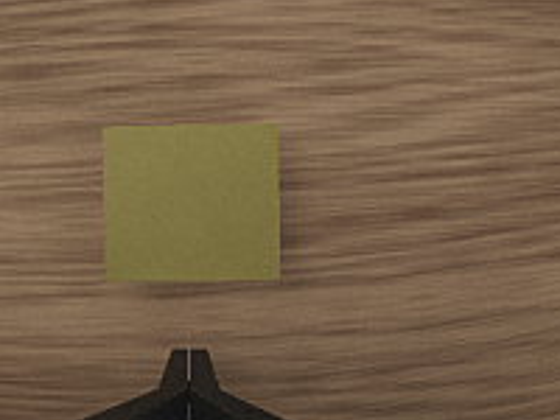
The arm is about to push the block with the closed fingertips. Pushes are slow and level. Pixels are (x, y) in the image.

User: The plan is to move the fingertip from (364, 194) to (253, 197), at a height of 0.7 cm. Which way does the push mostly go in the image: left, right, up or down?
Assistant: left

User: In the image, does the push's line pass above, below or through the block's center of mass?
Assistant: Through it

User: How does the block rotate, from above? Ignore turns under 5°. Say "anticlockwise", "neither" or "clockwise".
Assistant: neither
